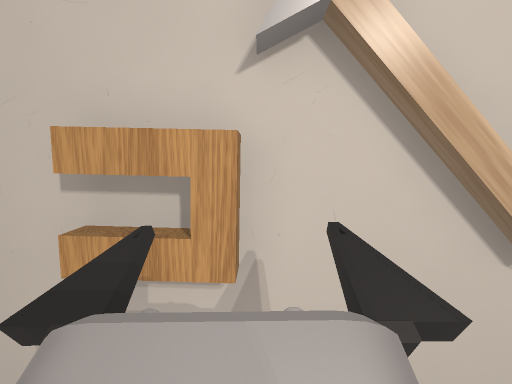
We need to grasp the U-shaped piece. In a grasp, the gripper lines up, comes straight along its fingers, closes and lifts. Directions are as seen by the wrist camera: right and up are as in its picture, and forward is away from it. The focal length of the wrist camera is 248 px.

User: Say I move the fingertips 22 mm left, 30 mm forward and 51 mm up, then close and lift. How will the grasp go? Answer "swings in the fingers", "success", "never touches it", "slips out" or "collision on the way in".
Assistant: never touches it

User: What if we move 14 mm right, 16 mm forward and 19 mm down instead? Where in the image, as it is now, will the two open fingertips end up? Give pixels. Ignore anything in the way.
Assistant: (193, 262) and (345, 259)

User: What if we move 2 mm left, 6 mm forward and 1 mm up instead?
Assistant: (154, 226) and (319, 223)

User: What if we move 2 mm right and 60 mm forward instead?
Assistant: (191, 216) and (304, 214)

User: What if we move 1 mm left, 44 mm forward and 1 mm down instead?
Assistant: (180, 221) and (306, 218)

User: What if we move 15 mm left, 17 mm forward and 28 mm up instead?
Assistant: (138, 172) and (288, 168)

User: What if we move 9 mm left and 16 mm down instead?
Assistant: (134, 265) and (308, 263)

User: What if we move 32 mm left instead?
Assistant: (84, 230) and (256, 226)
